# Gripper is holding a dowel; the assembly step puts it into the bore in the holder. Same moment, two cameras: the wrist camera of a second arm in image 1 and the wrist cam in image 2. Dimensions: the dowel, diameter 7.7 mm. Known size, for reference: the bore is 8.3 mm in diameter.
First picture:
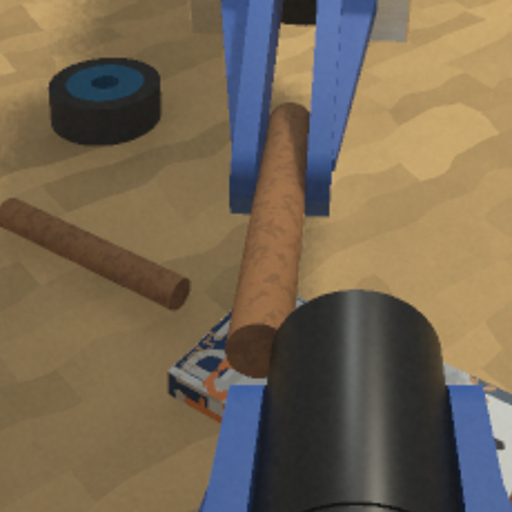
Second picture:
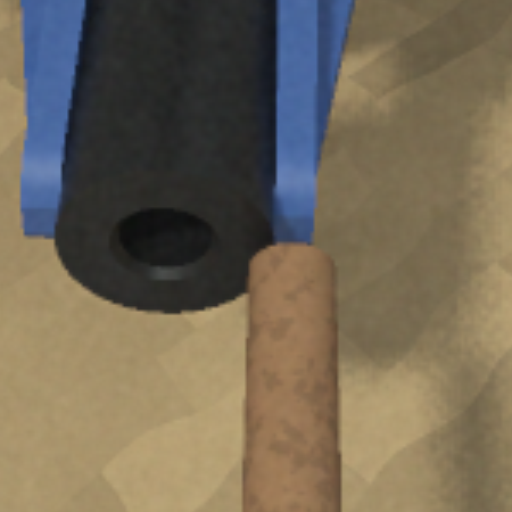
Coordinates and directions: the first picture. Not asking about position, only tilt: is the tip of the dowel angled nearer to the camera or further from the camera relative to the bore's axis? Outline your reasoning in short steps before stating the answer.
Tip at [258, 351]
50 mm back along its center line: [288, 141]
If it were straight, that would be at [287, 126]
The difference has a component of 14.6 px further from the camera
At about 5.19 px/mm, that's 14.6 / 5.19 = 2.8 mm
Its back end leans asin(2.8 / 50) = 3° that way, so its tip points nearer to the camera
So: nearer
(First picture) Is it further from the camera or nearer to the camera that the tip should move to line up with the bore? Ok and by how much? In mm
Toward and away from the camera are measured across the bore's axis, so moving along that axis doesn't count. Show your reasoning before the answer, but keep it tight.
The first picture: tip at [258, 351], bore at [356, 359]
The second picture: tip at [292, 269], bore at [164, 245]
Let g be the gap along the axis, d the offset away from the first picture's camera, and s the offset to the right in the first picture
s ≈ -11.3 mm
In the first picture it looks 0.8 mm out along the axis: 0.7 g - 0.72 d - 0.05 s = 0.8
In the second picture it looks 1.3 mm out along the axis: 0.77 g + 0.63 d + 0.09 s = 1.3
Solving: g = 1.8 mm, d = 1.4 mm
So: nearer, 1.4 mm
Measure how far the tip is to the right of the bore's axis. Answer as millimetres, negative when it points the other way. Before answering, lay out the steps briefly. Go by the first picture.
Tip at [258, 351], bore at [356, 359]
Gap along the axis ≈ 1.8 mm
Pushed straight in, it lands at [256, 363]
Its miss has a component of 99.0 px to the left
Scale that way ≈ 8.74 px/mm
Offset = 99.0 / 8.74 = 11.3 mm
So: -11.3
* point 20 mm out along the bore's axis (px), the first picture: [356, 246]
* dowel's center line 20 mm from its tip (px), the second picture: [291, 482]
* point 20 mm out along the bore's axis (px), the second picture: [147, 445]
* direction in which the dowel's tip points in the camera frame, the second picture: [0.01, -0.67, 0.74]
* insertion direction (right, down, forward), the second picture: [0.01, -0.63, 0.78]
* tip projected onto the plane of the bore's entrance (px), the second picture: [292, 253]
